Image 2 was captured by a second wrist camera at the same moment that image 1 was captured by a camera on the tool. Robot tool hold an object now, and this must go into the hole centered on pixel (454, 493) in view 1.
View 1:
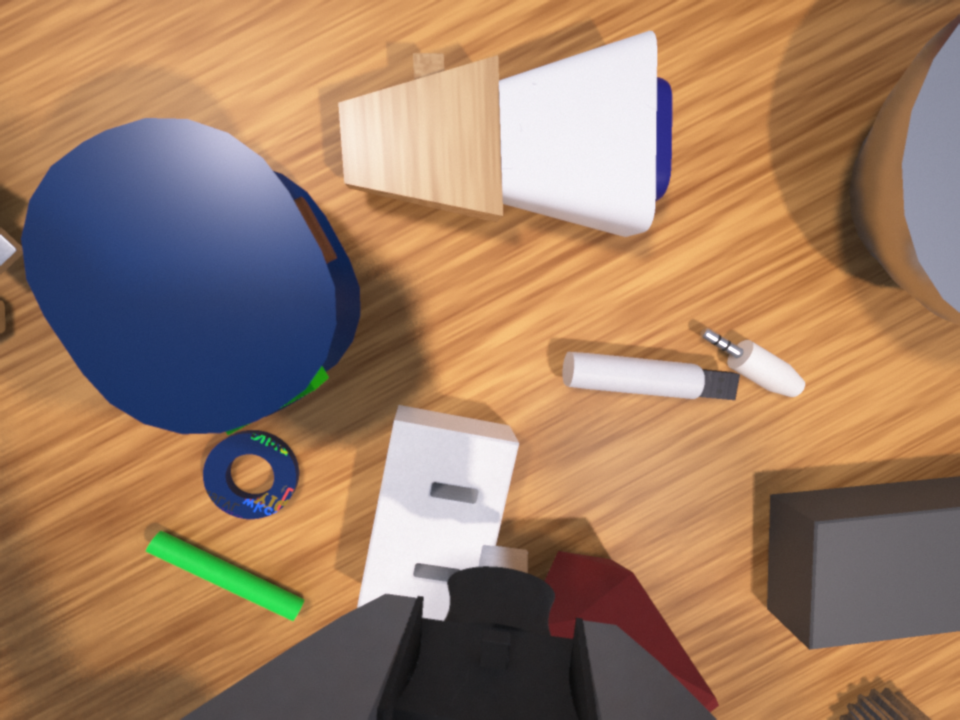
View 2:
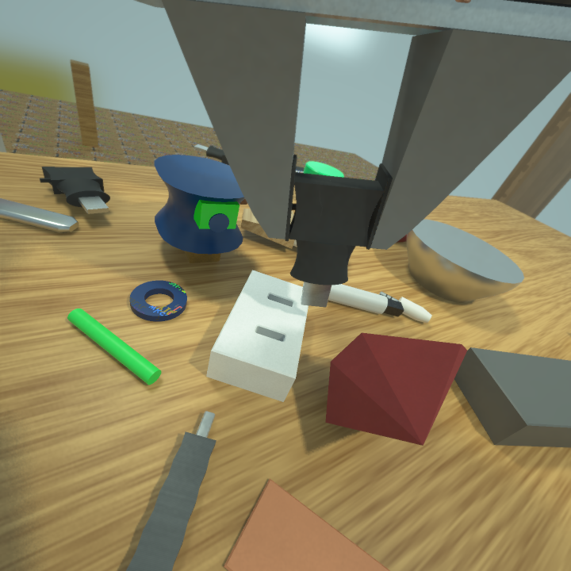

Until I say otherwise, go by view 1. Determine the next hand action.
Tilt the object's tail end 11 degrees to the right, pivoting on its tip. Roll it 7 degrees clockwise, as seen from its tail end. Move the object 10 mm to the left and 14 mm toward the viewer. Then push it straight in.
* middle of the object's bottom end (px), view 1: [504, 552]
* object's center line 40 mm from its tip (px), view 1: [492, 670]
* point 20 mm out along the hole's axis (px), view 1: [457, 528]
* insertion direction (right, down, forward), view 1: [-0.09, -0.14, 0.99]
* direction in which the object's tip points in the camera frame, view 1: [0.10, -0.16, 0.98]
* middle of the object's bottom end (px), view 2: [313, 303]
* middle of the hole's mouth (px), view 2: [280, 299]
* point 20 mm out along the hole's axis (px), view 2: [292, 268]
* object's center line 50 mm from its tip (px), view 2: [334, 198]
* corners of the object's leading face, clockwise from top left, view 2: [301, 300], [325, 302], [325, 307], [301, 304]
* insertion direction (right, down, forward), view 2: [-0.27, 0.76, 0.60]
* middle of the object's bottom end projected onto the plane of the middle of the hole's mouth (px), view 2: [305, 320]
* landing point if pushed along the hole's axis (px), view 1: [498, 531]
